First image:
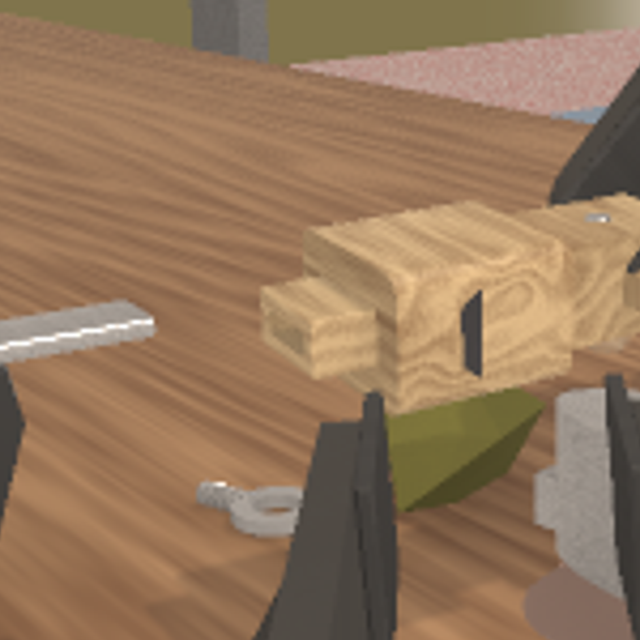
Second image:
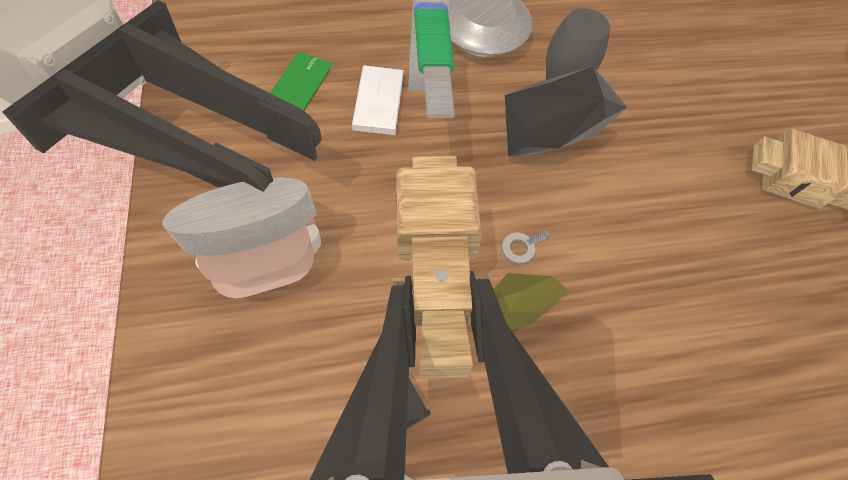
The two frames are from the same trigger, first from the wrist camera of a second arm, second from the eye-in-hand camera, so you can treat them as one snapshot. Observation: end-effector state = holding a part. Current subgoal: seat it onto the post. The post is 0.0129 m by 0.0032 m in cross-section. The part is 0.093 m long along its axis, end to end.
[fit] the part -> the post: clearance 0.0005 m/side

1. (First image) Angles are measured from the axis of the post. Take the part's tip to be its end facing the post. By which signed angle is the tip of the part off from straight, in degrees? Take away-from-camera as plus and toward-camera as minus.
+2°
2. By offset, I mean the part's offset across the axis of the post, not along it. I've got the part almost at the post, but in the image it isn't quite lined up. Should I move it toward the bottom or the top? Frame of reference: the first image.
top
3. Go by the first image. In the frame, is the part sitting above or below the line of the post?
Below
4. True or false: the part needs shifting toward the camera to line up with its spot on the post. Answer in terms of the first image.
False
